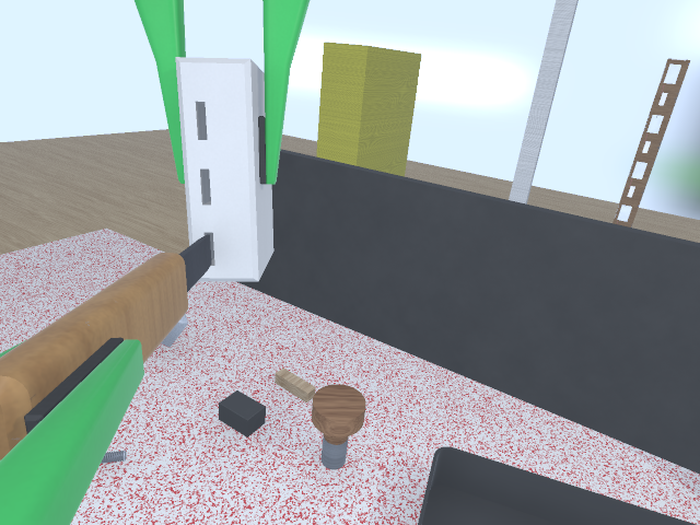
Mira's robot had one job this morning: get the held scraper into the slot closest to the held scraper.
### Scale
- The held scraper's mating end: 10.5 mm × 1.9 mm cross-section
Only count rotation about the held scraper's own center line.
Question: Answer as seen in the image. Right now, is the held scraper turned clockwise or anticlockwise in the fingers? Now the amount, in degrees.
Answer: 0 degrees
